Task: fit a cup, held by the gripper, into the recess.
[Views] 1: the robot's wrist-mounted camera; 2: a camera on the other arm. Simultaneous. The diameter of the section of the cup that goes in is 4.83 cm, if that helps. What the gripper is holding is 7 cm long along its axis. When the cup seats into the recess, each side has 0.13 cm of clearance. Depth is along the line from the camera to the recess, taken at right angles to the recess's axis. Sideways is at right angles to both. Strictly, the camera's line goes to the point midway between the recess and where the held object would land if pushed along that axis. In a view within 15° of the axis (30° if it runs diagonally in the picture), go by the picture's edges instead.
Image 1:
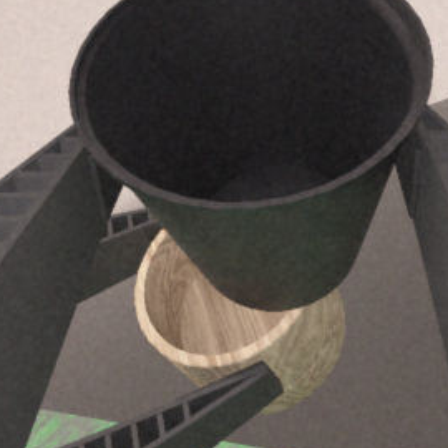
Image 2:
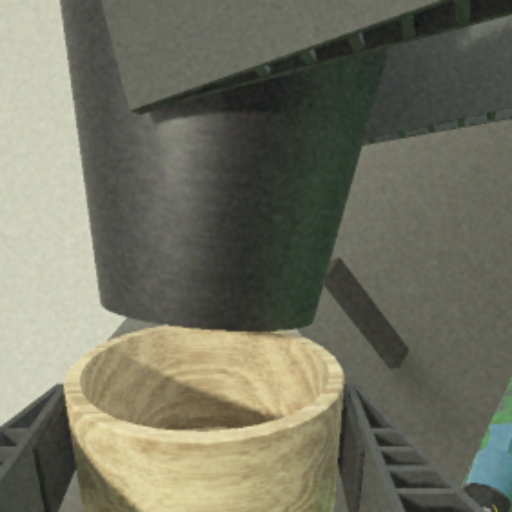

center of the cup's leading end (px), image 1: (277, 231)
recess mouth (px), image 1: (223, 268)
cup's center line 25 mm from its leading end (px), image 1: (270, 182)
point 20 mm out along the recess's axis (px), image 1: (198, 234)
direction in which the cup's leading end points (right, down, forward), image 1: [0.06, 0.64, 0.76]
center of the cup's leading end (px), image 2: (208, 309)
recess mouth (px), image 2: (205, 369)
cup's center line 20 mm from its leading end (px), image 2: (215, 218)
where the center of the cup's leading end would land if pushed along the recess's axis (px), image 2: (209, 334)
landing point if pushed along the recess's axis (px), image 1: (283, 241)
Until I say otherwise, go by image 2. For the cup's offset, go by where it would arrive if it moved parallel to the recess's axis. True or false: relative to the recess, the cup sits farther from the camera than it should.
True
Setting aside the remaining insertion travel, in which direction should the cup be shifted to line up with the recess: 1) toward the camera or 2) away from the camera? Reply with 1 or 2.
1
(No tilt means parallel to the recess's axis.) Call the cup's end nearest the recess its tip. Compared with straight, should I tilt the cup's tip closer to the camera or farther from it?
Farther from the camera.
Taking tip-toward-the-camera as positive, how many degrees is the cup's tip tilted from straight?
10 degrees
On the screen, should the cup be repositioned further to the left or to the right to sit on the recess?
It should be repositioned further to the left.
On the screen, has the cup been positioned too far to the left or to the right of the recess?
It has been positioned too far to the right.
